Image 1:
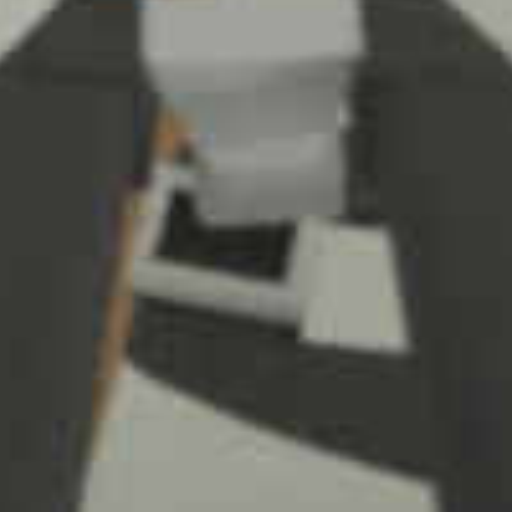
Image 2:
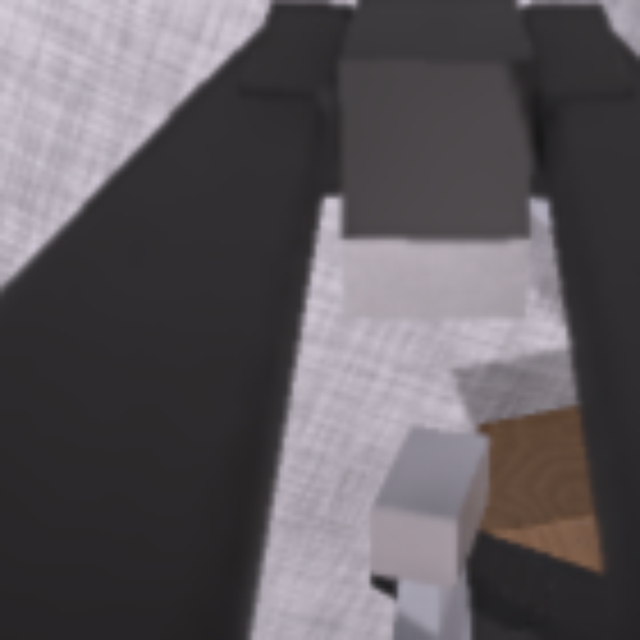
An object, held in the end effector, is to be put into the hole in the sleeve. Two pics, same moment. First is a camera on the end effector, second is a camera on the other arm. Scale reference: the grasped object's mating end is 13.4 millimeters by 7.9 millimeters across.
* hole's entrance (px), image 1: (227, 235)
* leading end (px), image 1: (270, 187)
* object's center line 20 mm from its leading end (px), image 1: (261, 112)
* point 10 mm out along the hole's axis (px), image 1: (224, 210)
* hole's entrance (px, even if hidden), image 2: (435, 265)
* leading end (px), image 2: (433, 469)
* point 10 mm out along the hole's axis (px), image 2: (434, 352)
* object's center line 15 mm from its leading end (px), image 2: (431, 567)
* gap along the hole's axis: 21.3 mm
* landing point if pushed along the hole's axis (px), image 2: (434, 291)
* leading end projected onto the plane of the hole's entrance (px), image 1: (270, 242)
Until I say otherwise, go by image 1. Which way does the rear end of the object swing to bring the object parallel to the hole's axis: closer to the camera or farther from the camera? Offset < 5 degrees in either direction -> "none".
none
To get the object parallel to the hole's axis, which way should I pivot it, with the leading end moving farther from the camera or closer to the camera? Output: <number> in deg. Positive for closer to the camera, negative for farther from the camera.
-1
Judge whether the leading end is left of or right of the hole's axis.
right
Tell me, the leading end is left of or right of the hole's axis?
right
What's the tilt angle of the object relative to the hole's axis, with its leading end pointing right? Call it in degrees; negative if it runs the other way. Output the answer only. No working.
2
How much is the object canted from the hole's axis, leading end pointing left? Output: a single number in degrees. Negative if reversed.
-2
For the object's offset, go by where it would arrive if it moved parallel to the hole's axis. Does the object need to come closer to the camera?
No.
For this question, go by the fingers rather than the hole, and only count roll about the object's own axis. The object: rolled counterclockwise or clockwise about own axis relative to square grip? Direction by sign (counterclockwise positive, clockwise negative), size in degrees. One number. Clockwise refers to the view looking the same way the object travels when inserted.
2
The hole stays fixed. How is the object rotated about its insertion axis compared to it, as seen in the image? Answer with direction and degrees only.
counterclockwise 14 degrees
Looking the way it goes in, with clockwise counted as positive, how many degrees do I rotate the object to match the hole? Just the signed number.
+14
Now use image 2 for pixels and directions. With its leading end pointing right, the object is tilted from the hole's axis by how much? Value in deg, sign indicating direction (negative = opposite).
0
